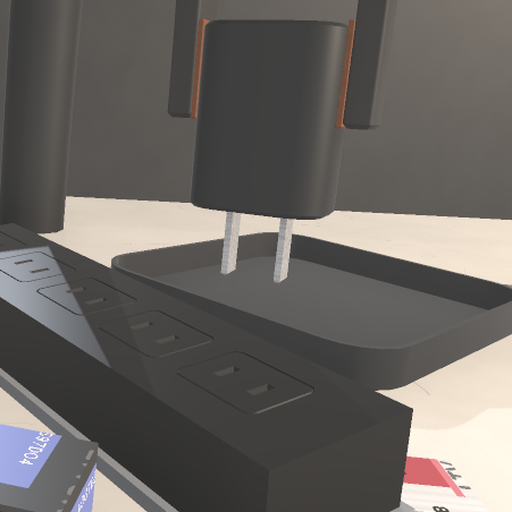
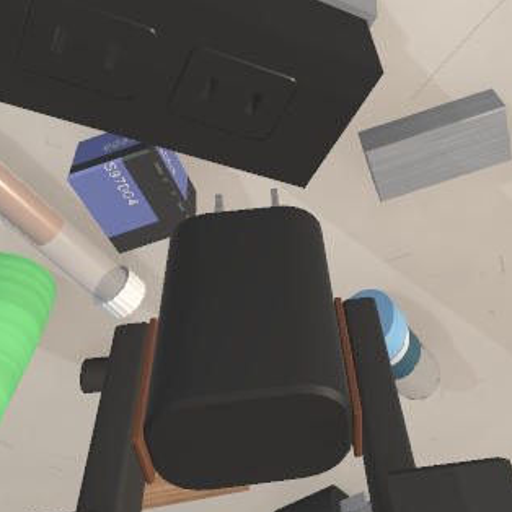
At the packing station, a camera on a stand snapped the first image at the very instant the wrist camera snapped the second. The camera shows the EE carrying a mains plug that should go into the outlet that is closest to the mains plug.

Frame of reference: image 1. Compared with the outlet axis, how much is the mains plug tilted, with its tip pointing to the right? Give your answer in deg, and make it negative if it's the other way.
-3
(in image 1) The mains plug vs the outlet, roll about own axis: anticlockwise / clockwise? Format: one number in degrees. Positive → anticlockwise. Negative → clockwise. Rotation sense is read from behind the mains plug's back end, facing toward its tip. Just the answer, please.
29
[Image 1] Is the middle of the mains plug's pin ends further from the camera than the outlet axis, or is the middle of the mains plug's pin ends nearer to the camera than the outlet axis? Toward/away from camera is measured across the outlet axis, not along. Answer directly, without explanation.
nearer
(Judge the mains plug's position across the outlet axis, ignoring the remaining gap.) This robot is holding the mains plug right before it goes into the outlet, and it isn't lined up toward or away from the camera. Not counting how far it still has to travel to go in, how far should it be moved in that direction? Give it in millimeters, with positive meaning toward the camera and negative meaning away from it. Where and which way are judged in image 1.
-8 mm
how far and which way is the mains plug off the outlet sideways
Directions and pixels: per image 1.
1 mm right
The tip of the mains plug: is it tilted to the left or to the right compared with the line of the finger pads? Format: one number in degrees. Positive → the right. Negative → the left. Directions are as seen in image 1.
0
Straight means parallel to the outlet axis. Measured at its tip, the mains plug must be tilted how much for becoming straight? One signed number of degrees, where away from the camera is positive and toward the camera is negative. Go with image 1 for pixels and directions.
+7°
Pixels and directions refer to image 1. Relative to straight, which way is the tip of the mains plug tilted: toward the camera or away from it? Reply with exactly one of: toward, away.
toward
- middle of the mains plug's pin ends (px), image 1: (253, 276)
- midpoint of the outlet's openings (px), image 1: (243, 380)
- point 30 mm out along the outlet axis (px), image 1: (249, 271)
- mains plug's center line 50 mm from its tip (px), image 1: (277, 58)
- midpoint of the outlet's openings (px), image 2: (231, 96)
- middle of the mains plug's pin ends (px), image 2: (247, 200)
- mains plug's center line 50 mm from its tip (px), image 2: (250, 401)
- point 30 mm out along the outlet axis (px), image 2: (230, 176)
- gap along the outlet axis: 31 mm
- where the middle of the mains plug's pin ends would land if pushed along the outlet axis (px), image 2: (246, 115)
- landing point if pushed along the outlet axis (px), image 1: (246, 394)
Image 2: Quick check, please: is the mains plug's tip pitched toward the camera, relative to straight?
No
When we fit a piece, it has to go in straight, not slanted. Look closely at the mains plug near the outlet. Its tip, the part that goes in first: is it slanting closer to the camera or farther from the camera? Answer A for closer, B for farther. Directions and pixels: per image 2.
B
